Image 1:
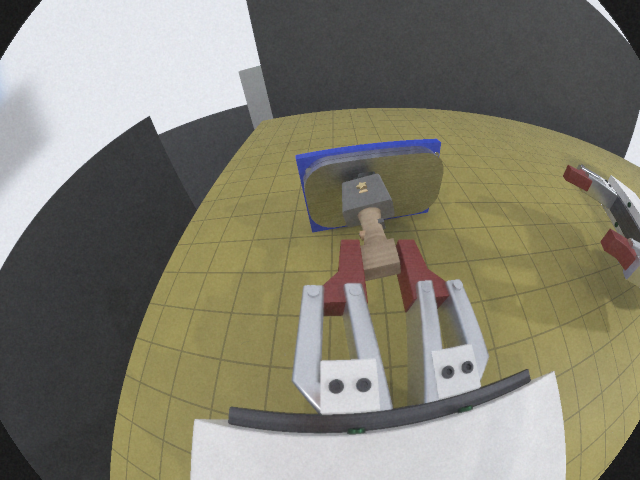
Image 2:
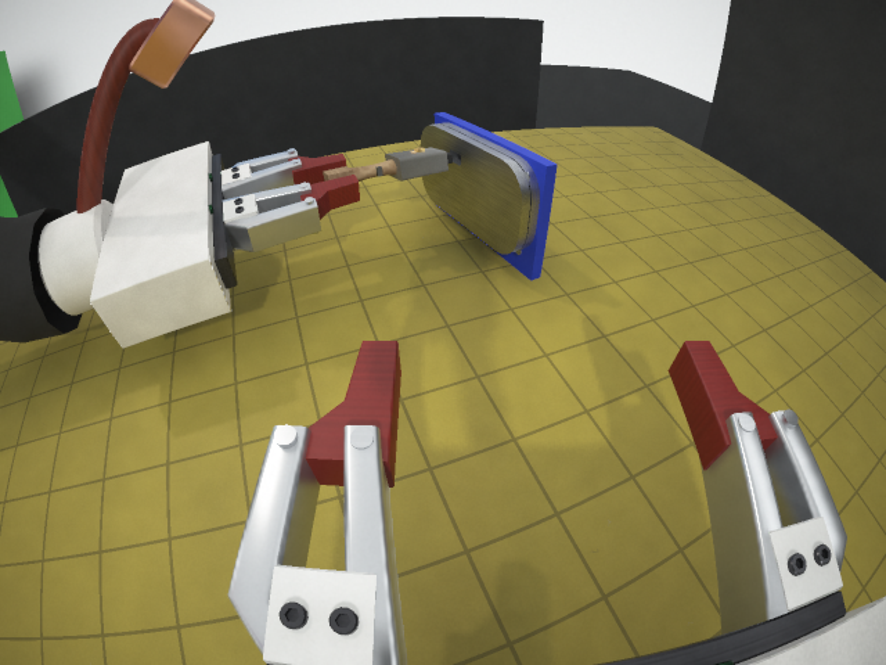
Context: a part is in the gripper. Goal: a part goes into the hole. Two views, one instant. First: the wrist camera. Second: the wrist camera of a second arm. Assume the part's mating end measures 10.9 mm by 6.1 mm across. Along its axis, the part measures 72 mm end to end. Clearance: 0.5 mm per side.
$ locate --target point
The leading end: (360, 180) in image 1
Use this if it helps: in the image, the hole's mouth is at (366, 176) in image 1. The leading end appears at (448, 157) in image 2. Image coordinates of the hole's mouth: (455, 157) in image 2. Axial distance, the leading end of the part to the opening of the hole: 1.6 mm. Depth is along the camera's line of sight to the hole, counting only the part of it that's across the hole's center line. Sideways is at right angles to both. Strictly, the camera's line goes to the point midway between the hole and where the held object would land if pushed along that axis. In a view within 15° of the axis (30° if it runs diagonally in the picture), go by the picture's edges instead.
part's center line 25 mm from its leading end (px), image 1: (366, 203)
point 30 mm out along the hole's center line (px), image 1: (381, 203)
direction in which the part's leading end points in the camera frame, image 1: [0.00, -0.74, 0.68]
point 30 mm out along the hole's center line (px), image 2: (408, 167)
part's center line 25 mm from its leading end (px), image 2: (408, 164)
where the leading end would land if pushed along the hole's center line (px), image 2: (451, 156)
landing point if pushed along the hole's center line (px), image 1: (360, 178)
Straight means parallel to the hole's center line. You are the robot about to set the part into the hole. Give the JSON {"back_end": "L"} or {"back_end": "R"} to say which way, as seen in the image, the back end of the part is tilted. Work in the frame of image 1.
{"back_end": "L"}
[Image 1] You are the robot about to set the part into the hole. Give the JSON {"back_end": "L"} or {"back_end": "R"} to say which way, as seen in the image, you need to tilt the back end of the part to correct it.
{"back_end": "R"}
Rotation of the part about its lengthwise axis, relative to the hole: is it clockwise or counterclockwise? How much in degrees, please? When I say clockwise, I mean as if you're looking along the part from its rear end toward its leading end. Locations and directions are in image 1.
12.1 degrees counterclockwise
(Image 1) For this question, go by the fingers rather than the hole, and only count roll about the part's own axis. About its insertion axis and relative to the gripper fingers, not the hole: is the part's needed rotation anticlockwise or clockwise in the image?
clockwise
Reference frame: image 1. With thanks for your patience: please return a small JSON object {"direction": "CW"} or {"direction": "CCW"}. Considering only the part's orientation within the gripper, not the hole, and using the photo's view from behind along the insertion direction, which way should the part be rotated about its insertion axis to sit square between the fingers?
{"direction": "CW"}
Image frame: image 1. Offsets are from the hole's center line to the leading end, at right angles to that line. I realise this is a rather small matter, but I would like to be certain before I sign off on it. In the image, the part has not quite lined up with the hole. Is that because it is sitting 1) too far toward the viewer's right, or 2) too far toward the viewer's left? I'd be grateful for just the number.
2
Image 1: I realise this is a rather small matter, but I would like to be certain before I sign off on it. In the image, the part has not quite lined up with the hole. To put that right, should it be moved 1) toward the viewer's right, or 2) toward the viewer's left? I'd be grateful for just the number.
1
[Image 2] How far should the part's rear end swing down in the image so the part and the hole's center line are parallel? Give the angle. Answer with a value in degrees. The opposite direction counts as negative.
2.5
